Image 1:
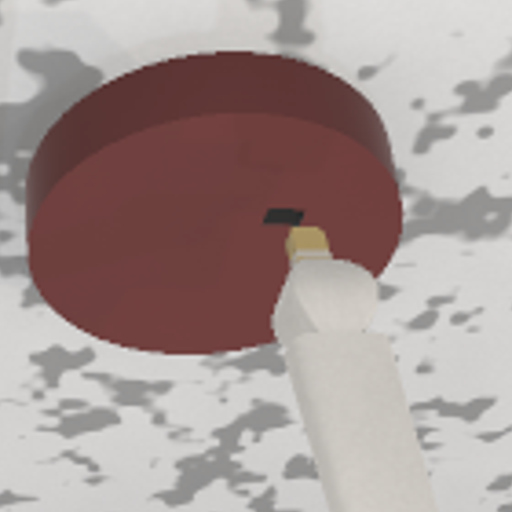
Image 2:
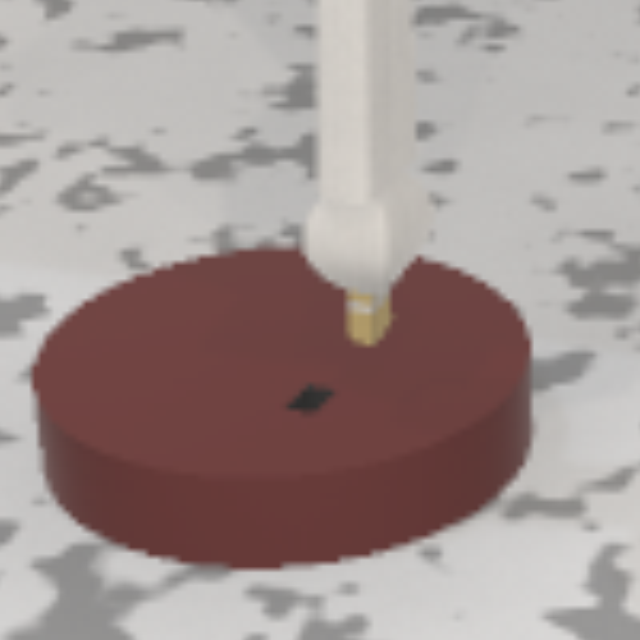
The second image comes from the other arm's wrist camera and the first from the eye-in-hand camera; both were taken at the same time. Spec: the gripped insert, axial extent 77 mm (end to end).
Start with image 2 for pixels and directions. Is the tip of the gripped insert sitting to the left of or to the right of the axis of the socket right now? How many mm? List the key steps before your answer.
Tip at (371,335), socket at (311,398)
Gap along the axis ≈ 6.8 mm
Pushed straight in, it lands at (375,408)
Its miss has a component of 63.1 px to the right
Scale that way ≈ 12.29 px/mm
Offset = 63.1 / 12.29 = 5.1 mm
=> 5.1 mm right

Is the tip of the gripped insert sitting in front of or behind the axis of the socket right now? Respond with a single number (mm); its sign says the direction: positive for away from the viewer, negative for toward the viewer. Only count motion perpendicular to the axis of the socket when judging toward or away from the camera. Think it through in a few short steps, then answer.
Image 2: tip at (371,335), socket at (311,398)
Image 1: tip at (302,232), socket at (284,217)
Let g be the gap along the axis, d the offset away from image 2's camera, and s the offset to the right in image 2
s ≈ 5.1 mm
In image 2 it looks 4.8 mm out along the axis: 0.88 g + 0.48 d - 0.01 s = 4.8
In image 1 it looks 1.6 mm across the axis (right is positive): -0.99 d - 0.12 s = 1.6
Solving: g = 6.7 mm, d = -2.2 mm
=> -2.2

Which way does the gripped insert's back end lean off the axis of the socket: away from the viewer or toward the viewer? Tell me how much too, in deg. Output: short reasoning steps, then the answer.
If it were straight, the gripped insert would be seen about 62° from end-on
It's seen about 57° from end-on
Its back end leans 62 - 57 = 5° toward the viewer, so its tip points away from the viewer
=> 5° toward
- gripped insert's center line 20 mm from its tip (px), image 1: (347,386)
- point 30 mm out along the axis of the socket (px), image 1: (319,453)
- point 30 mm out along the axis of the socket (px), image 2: (289,63)
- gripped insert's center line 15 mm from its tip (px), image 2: (368,175)
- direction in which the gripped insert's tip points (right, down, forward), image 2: [-0.07, 0.85, 0.52]
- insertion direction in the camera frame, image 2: [-0.02, 0.90, 0.44]
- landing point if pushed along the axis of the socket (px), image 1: (294,181)

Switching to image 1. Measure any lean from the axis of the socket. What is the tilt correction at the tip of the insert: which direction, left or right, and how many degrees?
Right, 5°

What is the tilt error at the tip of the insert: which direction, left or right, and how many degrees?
Left, 5°
